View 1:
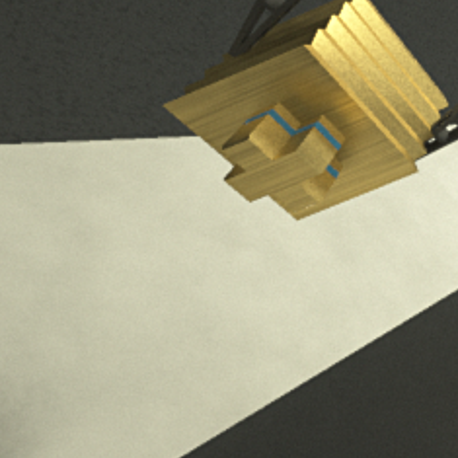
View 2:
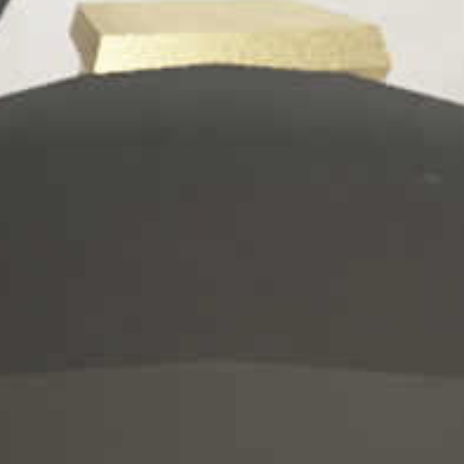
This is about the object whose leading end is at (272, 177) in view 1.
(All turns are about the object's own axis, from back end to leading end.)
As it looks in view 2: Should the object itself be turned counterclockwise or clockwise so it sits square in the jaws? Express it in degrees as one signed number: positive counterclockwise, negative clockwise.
-15
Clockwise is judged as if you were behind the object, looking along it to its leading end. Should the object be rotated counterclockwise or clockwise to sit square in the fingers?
Clockwise
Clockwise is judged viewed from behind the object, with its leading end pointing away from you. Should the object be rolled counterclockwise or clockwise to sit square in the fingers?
Clockwise
